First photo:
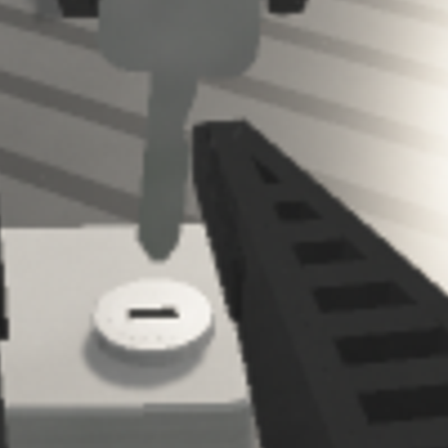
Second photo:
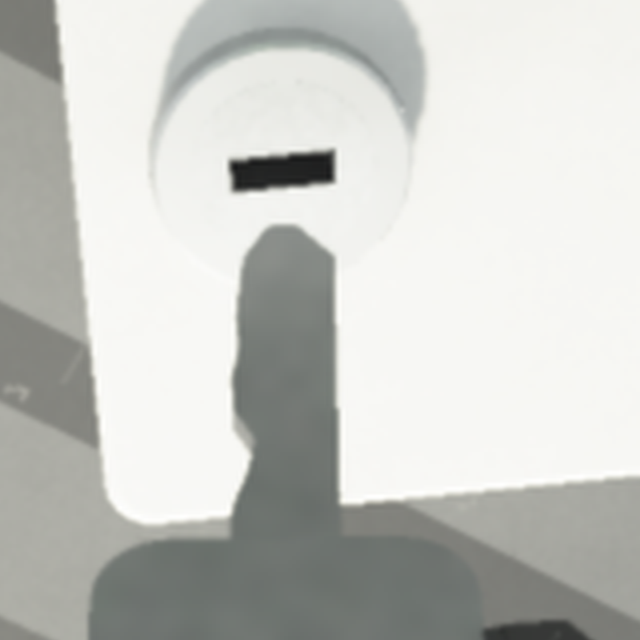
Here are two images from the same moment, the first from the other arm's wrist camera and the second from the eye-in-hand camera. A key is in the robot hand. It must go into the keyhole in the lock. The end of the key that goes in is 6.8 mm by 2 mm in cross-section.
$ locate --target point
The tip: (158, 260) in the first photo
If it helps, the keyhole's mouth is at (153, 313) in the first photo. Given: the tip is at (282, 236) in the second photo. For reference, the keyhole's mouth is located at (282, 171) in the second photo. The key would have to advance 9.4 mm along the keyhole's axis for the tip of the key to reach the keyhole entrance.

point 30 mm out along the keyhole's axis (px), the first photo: (147, 140)
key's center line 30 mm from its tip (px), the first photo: (176, 58)
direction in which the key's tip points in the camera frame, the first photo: [-0.07, 0.96, 0.26]
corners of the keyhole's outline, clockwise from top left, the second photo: (227, 158), (335, 148), (337, 183), (230, 194)
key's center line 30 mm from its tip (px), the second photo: (285, 579)
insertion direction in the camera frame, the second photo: [-0.08, -0.56, 0.82]
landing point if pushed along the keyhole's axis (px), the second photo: (268, 180)
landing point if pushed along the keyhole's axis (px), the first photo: (159, 311)
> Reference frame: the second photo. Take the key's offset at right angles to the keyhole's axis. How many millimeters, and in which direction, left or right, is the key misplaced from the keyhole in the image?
1 mm, left
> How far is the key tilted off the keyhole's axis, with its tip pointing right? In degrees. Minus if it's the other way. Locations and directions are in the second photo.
+9
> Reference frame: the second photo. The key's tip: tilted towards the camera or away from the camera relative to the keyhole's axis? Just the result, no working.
towards
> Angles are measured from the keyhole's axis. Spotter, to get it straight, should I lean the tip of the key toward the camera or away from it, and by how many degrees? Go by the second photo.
Away from the camera, 16°
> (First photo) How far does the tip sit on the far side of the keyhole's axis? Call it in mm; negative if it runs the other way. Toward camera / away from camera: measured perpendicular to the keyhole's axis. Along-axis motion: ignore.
+1
